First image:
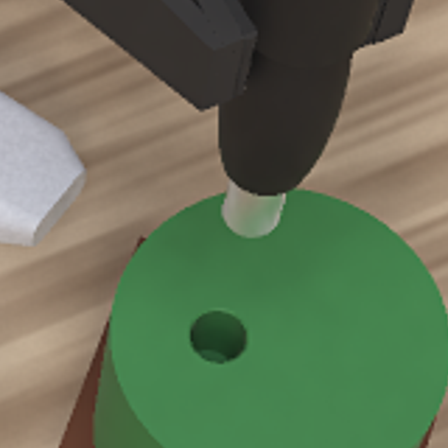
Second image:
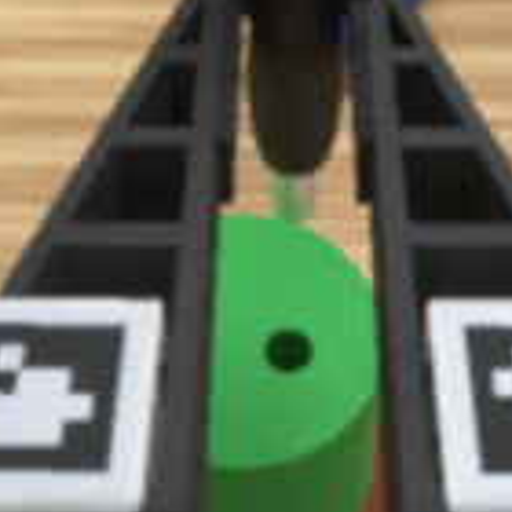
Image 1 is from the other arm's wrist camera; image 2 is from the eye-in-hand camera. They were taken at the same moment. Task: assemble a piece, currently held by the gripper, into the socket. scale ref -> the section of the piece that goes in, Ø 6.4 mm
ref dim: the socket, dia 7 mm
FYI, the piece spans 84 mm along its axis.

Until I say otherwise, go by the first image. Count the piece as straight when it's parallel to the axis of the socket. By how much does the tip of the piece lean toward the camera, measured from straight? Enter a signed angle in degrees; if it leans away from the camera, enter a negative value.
3°
